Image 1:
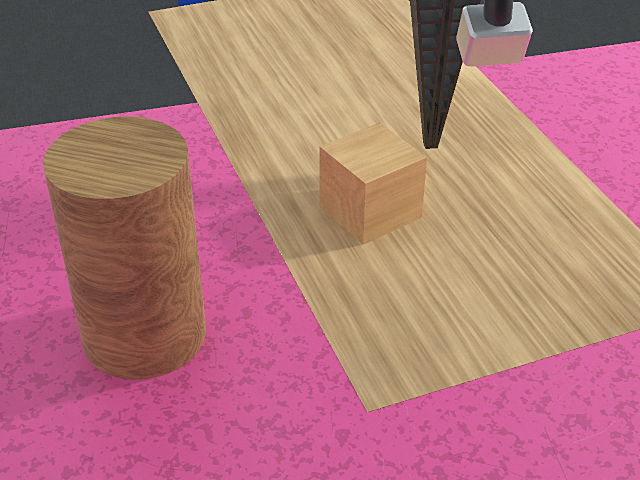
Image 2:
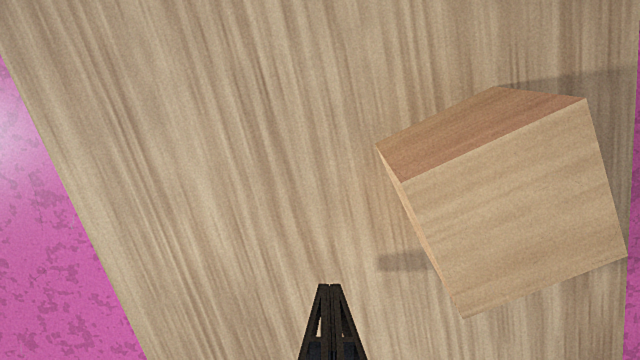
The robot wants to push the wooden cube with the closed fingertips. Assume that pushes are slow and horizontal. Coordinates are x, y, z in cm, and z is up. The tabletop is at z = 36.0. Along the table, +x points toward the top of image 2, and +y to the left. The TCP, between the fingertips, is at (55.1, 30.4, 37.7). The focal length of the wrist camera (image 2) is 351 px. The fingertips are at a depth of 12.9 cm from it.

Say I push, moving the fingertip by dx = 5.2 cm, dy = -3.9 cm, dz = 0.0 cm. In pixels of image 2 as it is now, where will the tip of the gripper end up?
(452, 155)

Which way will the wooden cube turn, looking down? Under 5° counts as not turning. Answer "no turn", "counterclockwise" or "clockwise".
clockwise

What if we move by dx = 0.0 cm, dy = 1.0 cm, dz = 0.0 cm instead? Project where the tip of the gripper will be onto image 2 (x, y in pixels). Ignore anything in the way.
(301, 292)

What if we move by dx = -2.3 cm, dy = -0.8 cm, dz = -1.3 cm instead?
(347, 318)
